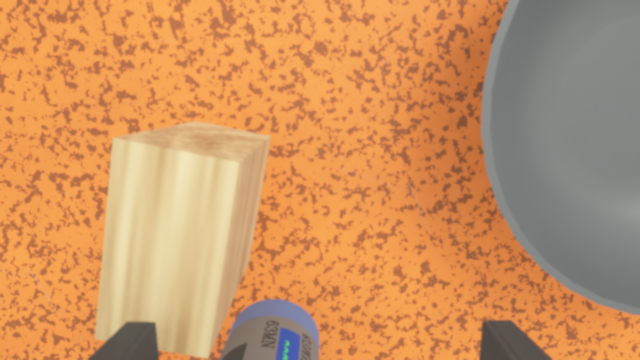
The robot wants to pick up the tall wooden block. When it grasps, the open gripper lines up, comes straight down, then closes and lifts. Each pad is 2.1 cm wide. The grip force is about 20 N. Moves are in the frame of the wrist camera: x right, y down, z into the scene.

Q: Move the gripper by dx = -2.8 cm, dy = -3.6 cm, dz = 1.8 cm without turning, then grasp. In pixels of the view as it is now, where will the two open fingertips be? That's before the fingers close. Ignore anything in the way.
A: (97, 220) and (373, 219)

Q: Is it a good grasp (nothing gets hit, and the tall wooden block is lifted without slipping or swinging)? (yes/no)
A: yes
